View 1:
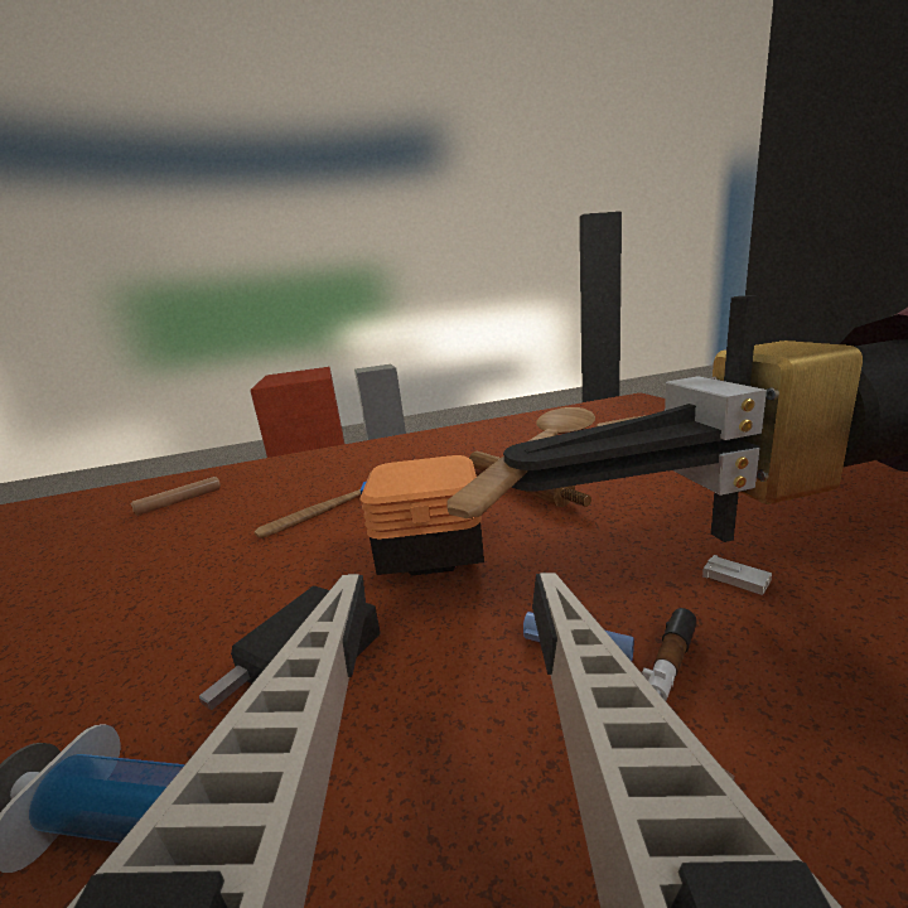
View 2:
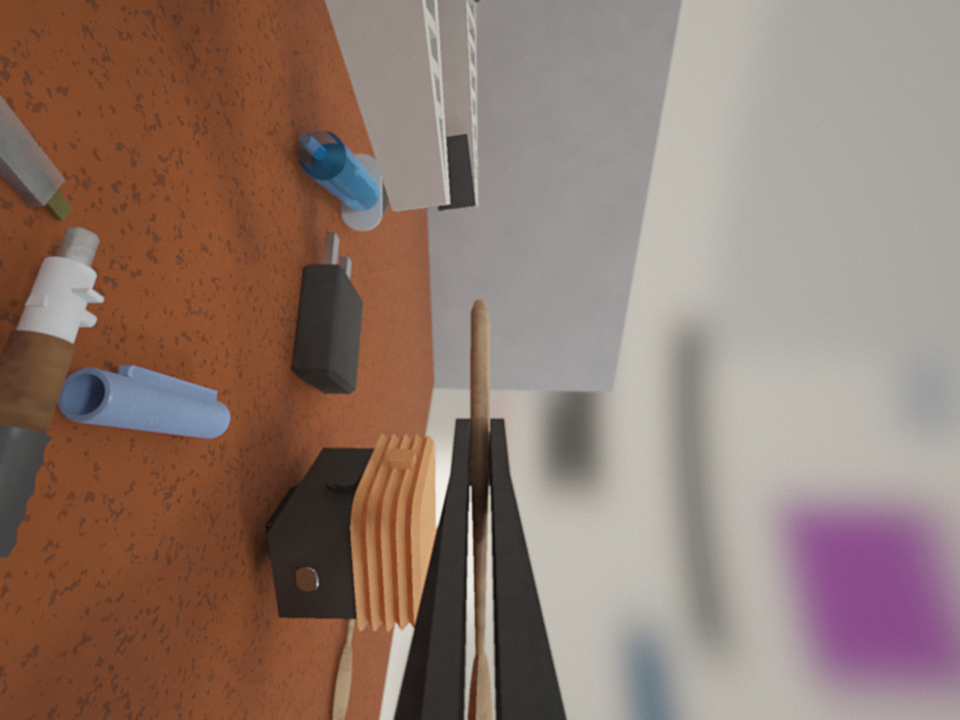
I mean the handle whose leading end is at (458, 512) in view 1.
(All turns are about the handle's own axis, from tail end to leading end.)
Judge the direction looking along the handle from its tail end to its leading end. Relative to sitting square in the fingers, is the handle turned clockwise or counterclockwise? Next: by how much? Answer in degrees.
4° counterclockwise
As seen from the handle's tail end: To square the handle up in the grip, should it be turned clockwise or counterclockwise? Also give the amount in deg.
4° clockwise
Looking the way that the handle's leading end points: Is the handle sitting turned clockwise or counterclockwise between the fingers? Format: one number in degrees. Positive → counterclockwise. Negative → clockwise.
4
